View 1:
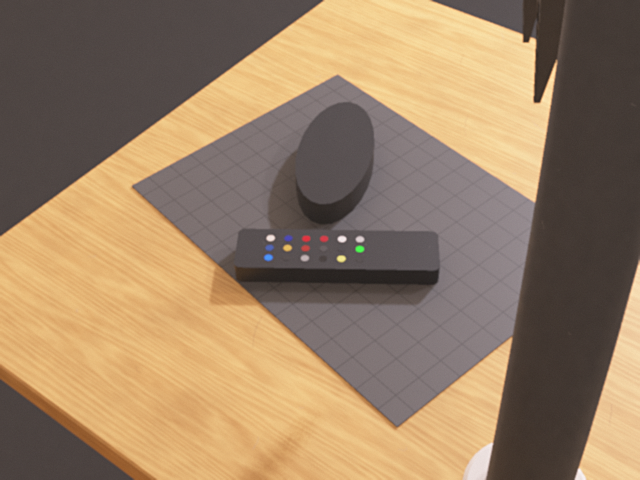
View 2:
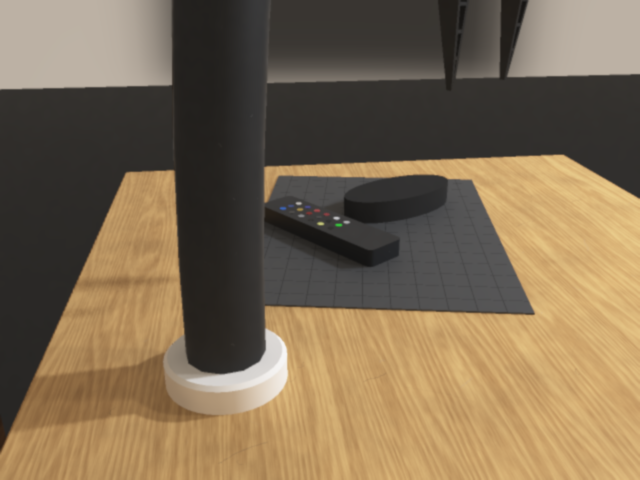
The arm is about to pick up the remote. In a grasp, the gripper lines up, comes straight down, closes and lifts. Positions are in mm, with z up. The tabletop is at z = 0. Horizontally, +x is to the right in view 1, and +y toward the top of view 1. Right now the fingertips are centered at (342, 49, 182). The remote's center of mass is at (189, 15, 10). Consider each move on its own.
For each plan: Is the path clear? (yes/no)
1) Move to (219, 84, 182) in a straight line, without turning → yes
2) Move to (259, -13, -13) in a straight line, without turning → no
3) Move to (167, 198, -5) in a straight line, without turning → no
